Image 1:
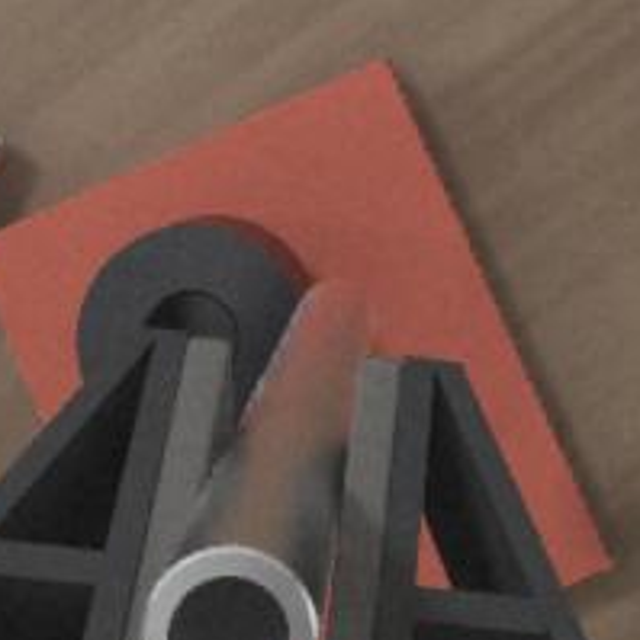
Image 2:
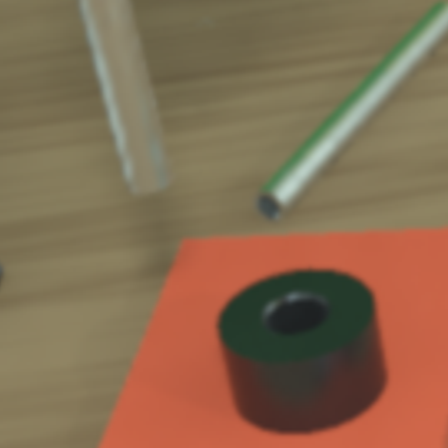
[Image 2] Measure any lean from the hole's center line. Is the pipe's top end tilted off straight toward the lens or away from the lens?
Away from the lens, 2 degrees.

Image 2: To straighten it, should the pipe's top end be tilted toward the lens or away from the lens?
Toward the lens, 2 degrees.

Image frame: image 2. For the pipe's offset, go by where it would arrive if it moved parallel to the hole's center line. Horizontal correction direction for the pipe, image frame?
right

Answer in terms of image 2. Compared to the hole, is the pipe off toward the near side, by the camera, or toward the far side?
Toward the far side, 7.6 mm.
